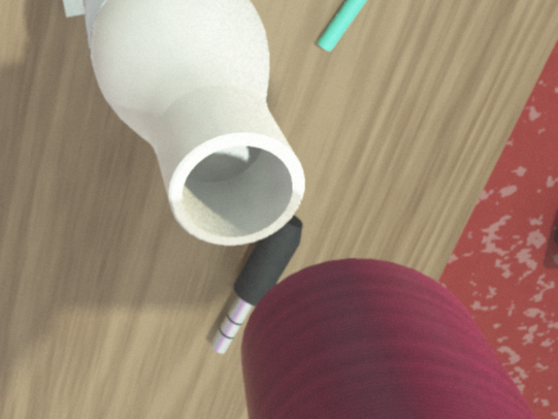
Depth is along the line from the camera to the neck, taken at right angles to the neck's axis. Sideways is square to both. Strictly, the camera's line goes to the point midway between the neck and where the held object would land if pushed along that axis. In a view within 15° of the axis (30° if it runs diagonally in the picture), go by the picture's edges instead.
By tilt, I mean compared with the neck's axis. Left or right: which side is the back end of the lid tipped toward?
Left
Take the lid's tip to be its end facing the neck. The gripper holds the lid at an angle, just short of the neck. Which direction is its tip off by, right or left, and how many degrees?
Right, 5 degrees
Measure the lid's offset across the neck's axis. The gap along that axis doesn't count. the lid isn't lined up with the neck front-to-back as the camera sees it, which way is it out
back, away from the camera
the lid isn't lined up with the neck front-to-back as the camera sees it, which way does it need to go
forward, toward the camera
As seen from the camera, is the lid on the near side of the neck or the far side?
far
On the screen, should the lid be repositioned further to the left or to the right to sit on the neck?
It should be repositioned further to the left.
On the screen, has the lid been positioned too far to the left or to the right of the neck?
It has been positioned too far to the right.
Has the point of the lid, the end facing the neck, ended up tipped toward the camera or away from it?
Away from it
